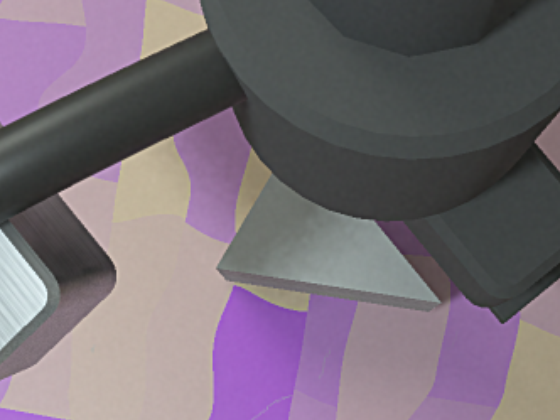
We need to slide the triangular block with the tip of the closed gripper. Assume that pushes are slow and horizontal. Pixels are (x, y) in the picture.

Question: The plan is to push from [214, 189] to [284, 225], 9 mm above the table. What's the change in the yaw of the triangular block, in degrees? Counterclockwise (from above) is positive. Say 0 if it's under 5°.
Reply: 0
